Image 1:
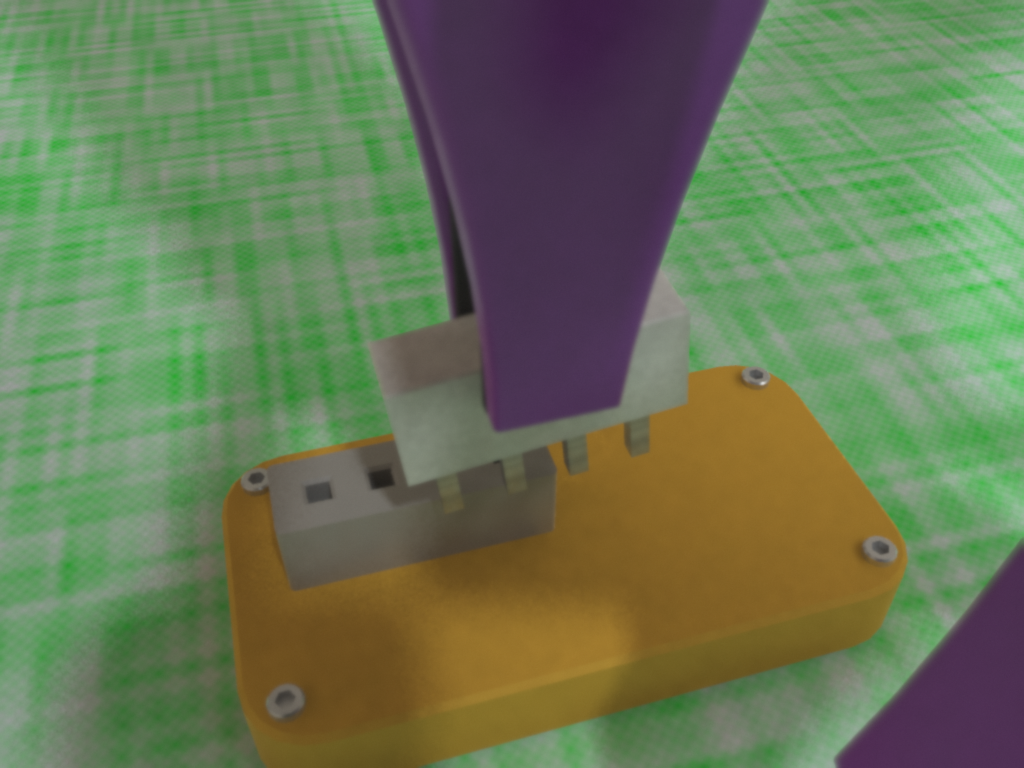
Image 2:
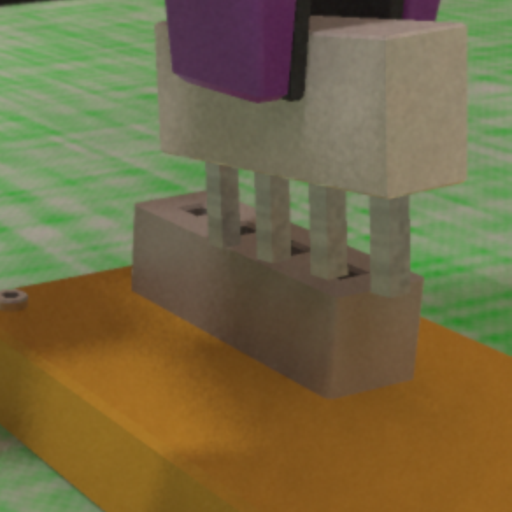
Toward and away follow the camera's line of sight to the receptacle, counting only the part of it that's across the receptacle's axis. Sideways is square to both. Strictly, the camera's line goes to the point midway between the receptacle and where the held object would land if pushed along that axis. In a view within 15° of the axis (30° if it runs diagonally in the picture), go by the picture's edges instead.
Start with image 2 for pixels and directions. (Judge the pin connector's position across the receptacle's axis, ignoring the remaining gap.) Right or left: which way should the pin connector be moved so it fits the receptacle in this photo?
left
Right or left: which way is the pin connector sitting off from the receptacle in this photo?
right
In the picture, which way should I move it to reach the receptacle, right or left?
left
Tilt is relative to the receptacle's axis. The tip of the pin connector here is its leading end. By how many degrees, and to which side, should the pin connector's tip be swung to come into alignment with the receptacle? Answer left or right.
5 degrees, left
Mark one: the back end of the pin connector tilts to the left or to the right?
left
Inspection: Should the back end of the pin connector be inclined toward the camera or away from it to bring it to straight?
The back end should be inclined 4° toward the camera.
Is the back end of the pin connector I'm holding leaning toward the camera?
No.
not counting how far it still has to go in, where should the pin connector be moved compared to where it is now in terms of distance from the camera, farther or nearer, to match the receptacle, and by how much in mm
farther, 17 mm
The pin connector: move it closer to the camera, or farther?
Farther
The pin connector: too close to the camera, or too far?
Too close
